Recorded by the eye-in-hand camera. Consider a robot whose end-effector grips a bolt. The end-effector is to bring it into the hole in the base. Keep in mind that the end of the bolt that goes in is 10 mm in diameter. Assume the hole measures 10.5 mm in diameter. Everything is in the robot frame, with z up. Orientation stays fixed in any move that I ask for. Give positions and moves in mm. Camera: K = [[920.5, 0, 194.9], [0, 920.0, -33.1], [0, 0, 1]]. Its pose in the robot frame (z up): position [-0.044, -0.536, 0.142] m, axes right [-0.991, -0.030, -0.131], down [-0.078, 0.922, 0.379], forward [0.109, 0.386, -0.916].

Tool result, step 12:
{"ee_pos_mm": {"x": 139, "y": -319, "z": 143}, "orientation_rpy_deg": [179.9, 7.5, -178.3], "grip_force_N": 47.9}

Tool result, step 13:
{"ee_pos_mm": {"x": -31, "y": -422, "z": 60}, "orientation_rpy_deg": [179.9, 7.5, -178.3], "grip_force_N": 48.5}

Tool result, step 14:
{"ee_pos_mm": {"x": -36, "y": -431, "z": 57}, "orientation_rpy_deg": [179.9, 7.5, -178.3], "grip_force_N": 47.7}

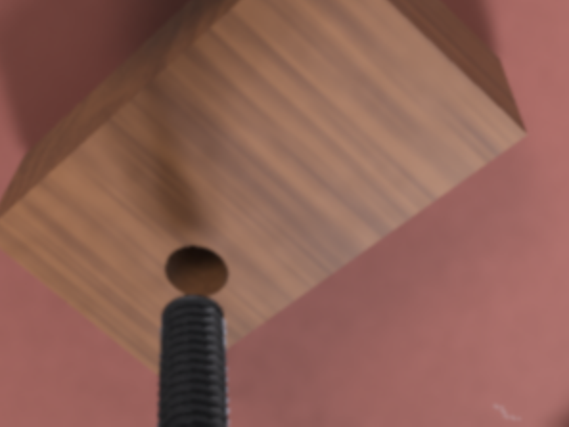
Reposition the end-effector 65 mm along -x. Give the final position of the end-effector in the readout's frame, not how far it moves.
{"x": -101, "y": -431, "z": 57}
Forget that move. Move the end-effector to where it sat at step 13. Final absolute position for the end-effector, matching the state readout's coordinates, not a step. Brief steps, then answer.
Now at {"x": -36, "y": -431, "z": 57}
Move by {"x": 5, "y": 9, "z": 3}
x: -36 + 5 = -31
y: -431 + 9 = -422
z: 57 + 3 = 60
=> {"x": -31, "y": -422, "z": 60}
